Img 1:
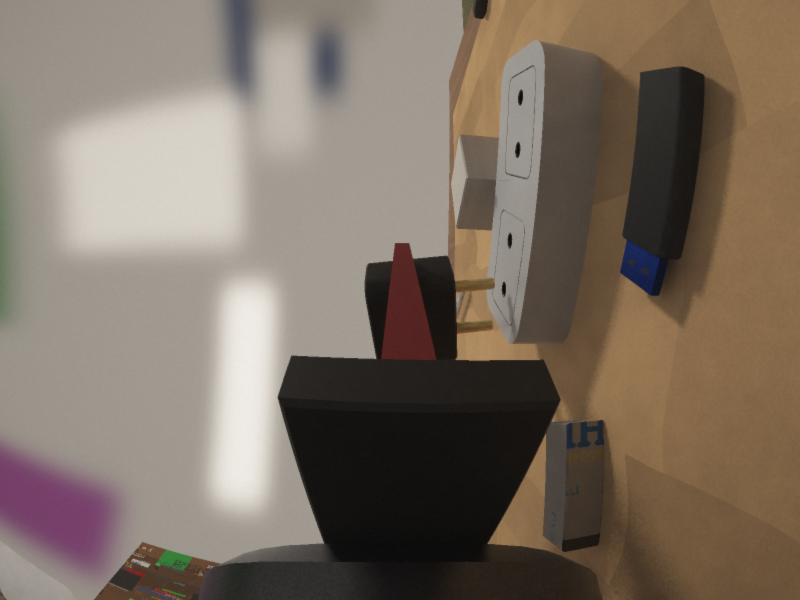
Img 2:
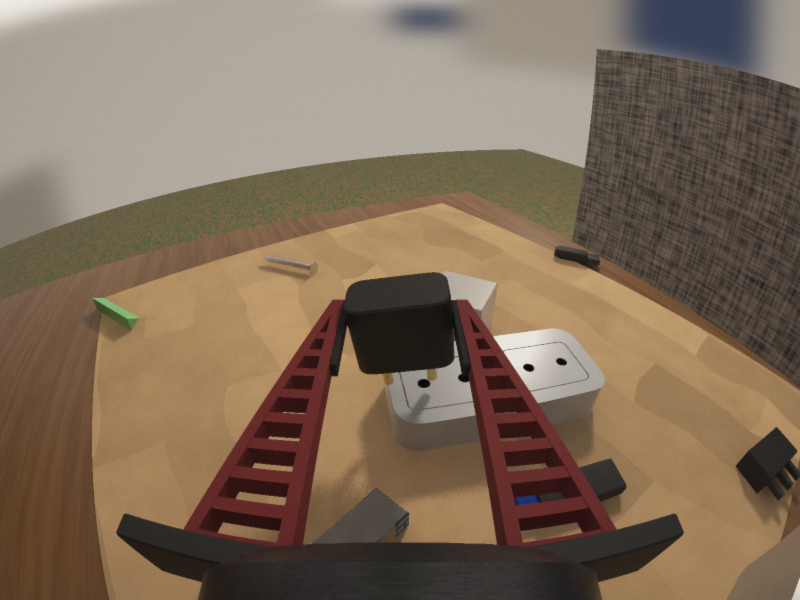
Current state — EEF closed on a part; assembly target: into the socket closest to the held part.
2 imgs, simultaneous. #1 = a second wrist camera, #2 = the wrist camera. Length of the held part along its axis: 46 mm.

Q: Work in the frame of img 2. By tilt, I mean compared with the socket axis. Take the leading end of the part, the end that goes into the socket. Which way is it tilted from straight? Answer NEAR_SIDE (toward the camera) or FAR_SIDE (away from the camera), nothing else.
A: FAR_SIDE

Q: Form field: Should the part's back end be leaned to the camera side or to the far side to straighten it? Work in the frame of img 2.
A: The back end should be leaned 2° to the far side.

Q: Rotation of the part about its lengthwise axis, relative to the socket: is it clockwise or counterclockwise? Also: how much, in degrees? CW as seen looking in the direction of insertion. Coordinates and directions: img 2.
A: 10° clockwise

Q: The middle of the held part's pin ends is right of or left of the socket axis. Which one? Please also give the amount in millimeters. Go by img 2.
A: 15 mm left

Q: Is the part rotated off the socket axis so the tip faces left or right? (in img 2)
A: right

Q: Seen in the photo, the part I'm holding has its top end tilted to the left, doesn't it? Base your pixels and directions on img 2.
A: Yes

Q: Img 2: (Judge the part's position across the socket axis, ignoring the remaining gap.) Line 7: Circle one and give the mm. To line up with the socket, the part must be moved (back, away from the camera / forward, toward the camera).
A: Back, away from the camera, 5 mm
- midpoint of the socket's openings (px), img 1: (506, 265)
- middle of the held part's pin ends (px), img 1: (493, 304)
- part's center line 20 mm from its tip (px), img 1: (441, 309)
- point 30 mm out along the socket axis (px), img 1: (427, 262)
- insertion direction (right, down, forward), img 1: [1.00, 0.02, 0.02]
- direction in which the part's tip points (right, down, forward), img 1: [0.99, -0.10, -0.04]
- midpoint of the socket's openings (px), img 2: (444, 380)
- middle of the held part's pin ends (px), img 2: (410, 380)
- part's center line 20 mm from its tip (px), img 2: (405, 345)
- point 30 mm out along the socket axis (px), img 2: (449, 327)
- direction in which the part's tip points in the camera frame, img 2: [0.13, 0.83, 0.54]
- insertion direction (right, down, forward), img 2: [0.00, 0.85, 0.53]
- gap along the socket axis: 4 mm
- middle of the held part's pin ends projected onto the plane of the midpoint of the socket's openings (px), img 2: (410, 386)
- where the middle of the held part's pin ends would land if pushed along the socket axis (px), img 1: (502, 304)

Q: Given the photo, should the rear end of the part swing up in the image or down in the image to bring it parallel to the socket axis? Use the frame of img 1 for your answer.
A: up

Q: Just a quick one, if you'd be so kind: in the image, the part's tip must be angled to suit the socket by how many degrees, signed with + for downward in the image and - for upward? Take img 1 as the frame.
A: +7°

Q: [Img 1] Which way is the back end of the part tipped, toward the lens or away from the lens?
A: Away from the lens

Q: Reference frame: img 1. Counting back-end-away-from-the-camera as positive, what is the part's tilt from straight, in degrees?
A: 3 degrees
